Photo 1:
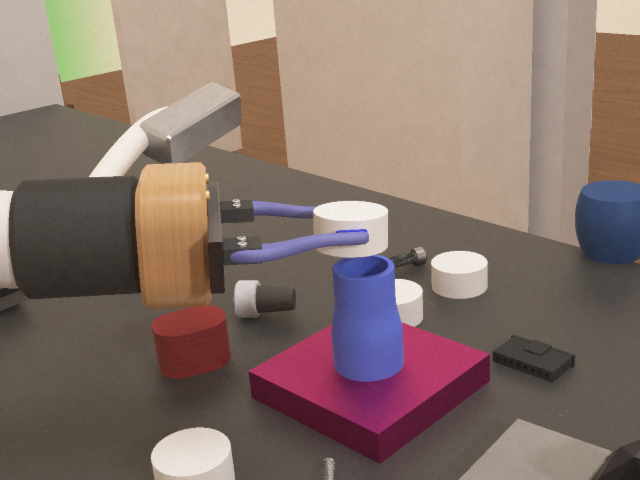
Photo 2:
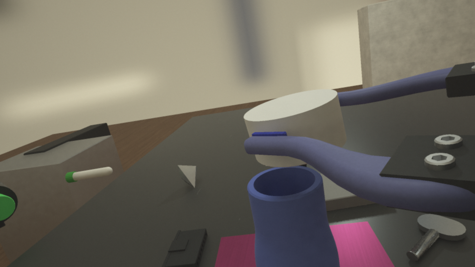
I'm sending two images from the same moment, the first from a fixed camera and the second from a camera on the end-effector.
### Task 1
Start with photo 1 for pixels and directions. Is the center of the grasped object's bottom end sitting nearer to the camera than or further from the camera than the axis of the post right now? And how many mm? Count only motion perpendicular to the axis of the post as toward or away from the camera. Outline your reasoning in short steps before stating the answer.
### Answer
Photo 1: bottom at (350, 246), post at (363, 265)
Photo 2: bottom at (299, 146), post at (283, 180)
Let g be the gap along the axis, d the offset away from photo 1's camera, and s the offset to the right in photo 1
s ≈ -5.4 mm
In photo 1 it looks 9.9 mm out along the axis: 0.91 g + 0.41 d = 9.9
In photo 2 it looks 8.2 mm across the axis (right is positive): -0.73 d - 0.68 s = 8.2
Solving: g = 13.7 mm, d = -6.2 mm
Final answer: nearer, 6.2 mm
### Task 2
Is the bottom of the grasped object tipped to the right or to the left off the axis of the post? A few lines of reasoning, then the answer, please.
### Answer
Bottom at (350, 246)
10 mm back along its center line: (350, 226)
If it were straight, that would be at (349, 226)
The difference has a component of 1.3 px to the right
At about 2.09 px/mm, that's 1.3 / 2.09 = 0.6 mm
Its upper end leans asin(0.6 / 10) = 3° that way, so its bottom points to the left
Final answer: left
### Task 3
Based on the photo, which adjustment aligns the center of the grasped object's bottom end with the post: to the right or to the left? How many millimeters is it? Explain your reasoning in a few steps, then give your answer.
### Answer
Bottom at (350, 246), post at (363, 265)
Gap along the axis ≈ 13.6 mm
Pushed straight on, it lands at (352, 271)
Its miss has a component of 11.0 px to the left
Scale that way ≈ 2.03 px/mm
Offset = 11.0 / 2.03 = 5.4 mm
Final answer: right, 5.4 mm
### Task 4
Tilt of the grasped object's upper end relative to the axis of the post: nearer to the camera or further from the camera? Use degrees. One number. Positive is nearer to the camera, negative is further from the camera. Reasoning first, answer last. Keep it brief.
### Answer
If it were straight, the grasped object would be seen about 67° from end-on
It's seen about 72° from end-on
Its upper end leans 72 - 67 = 5° further from the camera, so its bottom points nearer to the camera
Final answer: -5
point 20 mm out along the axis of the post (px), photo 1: (360, 228)
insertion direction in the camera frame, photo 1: [0.08, 0.92, 0.38]
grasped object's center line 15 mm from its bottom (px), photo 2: (290, 110)
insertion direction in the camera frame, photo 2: [0.19, 0.95, 0.27]
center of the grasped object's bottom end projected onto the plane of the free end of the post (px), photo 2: (303, 177)
